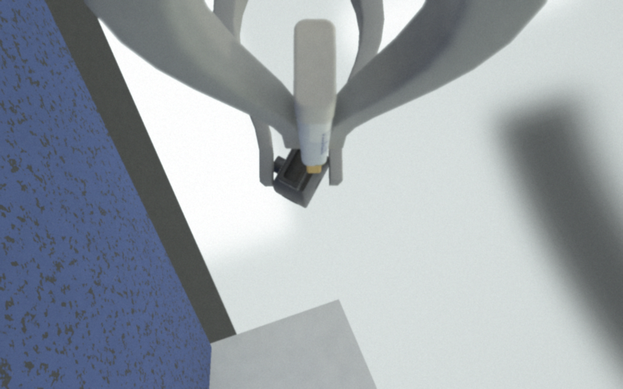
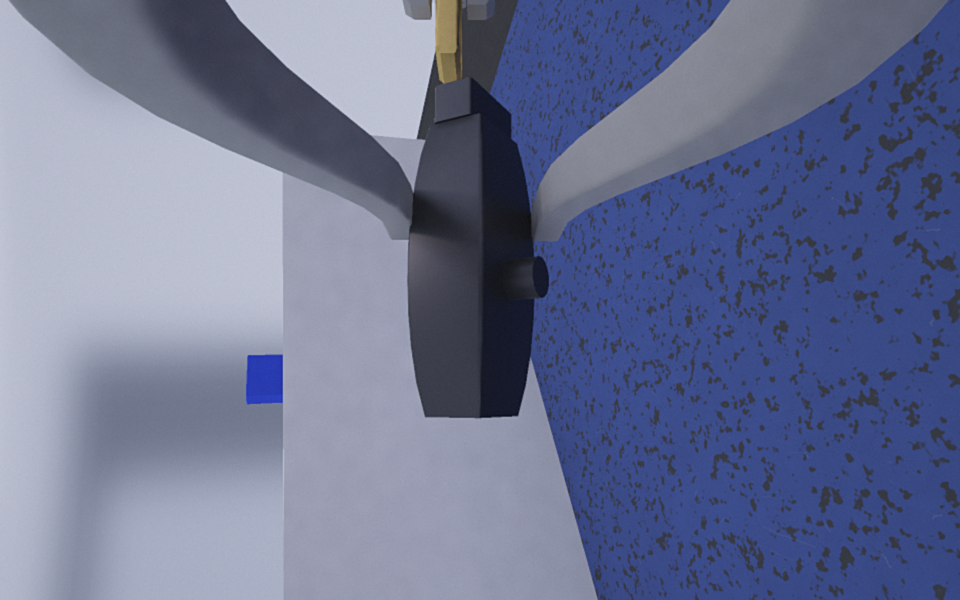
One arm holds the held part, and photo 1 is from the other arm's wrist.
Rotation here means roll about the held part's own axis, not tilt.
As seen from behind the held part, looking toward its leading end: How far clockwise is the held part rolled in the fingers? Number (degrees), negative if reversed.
-29

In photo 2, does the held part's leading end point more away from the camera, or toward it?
Away

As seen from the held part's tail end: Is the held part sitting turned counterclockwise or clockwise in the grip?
Counterclockwise

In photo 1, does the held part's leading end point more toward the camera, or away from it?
Toward
